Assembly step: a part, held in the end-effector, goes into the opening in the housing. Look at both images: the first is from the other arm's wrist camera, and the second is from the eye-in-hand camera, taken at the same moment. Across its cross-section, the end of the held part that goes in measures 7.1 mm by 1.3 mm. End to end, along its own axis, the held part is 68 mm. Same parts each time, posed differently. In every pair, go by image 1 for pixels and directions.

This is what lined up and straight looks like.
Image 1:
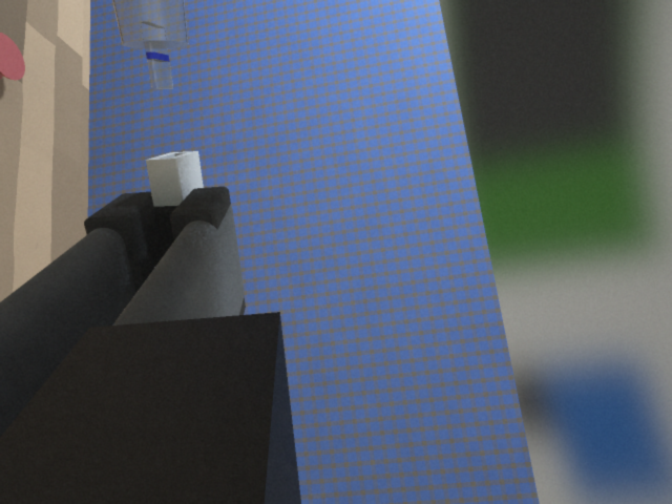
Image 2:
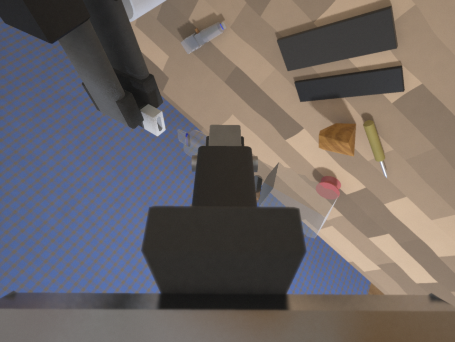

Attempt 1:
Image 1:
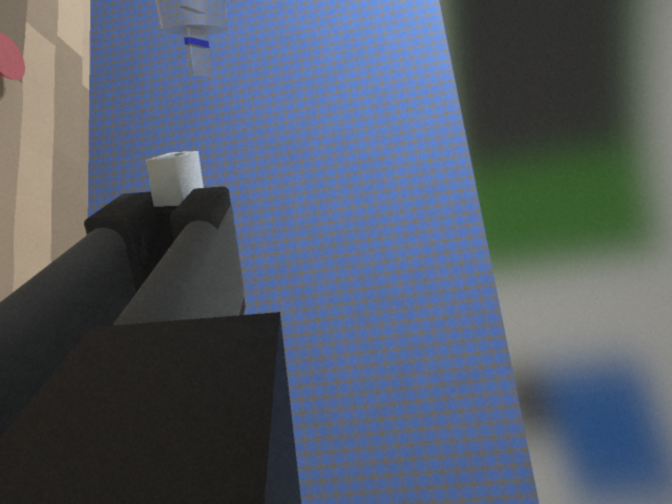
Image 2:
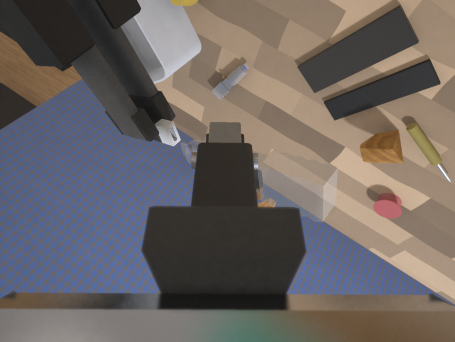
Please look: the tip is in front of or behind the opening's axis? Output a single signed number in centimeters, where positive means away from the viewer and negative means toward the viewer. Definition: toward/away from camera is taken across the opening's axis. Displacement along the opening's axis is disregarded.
-0.23
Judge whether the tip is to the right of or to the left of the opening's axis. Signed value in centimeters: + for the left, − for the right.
-0.65
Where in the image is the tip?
[201, 75]
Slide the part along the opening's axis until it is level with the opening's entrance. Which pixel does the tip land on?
[211, 153]
